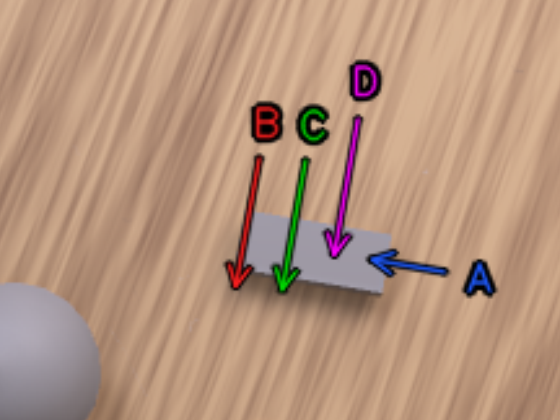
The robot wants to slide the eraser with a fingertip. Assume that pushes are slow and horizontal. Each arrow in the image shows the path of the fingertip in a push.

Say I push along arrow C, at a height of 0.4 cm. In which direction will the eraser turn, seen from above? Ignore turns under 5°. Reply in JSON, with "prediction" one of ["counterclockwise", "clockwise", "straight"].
{"prediction": "counterclockwise"}
